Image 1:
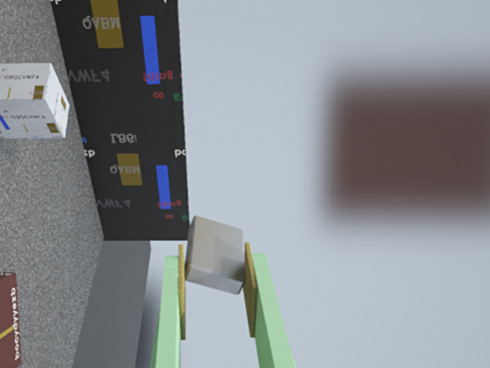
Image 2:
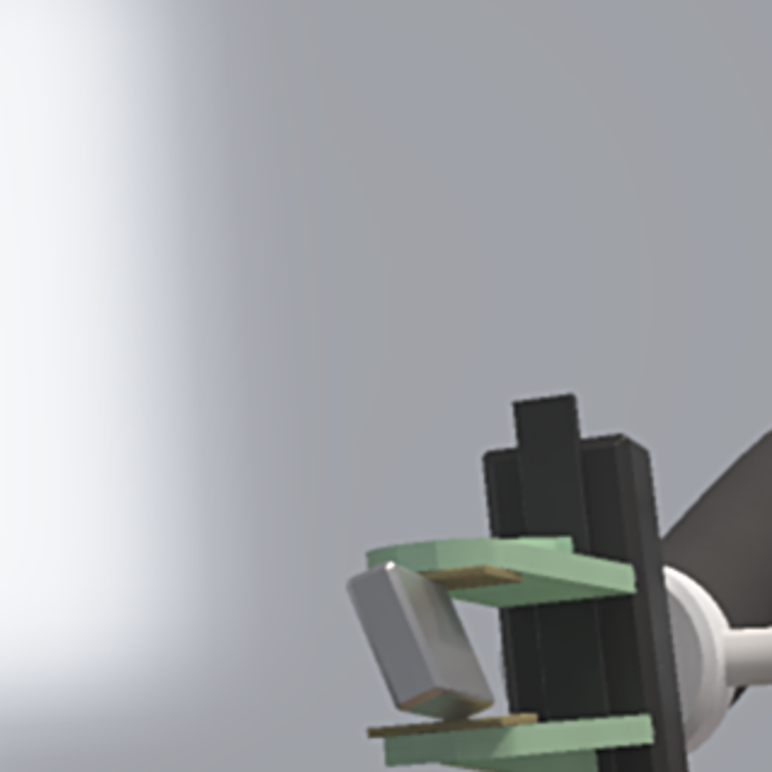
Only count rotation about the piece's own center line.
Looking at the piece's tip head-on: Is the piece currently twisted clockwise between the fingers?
No
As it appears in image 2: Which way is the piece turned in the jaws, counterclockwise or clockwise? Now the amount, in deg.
Counterclockwise, 19°
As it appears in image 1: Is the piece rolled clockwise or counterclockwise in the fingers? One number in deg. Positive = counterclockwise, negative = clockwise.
-19
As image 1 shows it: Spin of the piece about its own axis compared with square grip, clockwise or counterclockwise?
Clockwise
